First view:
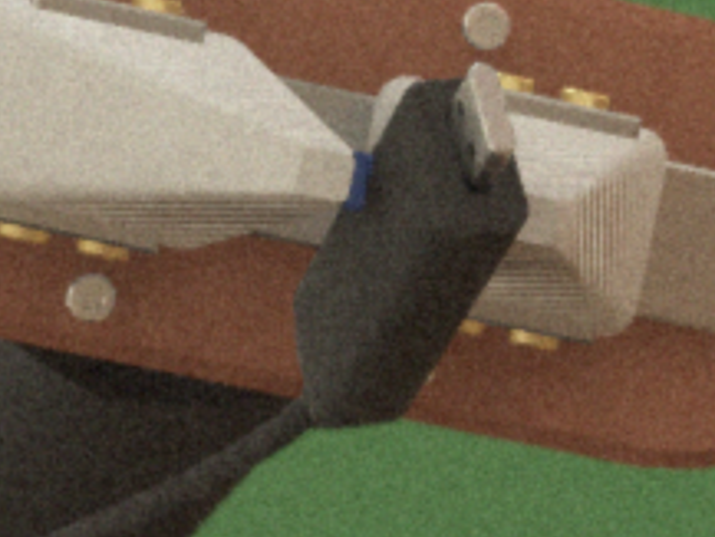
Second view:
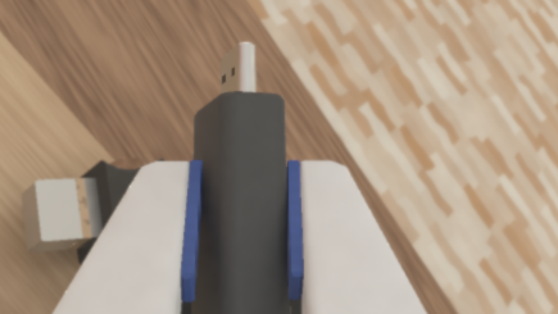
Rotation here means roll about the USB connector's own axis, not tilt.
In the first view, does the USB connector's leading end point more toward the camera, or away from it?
toward
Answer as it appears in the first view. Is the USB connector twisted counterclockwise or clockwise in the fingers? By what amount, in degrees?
19 degrees counterclockwise
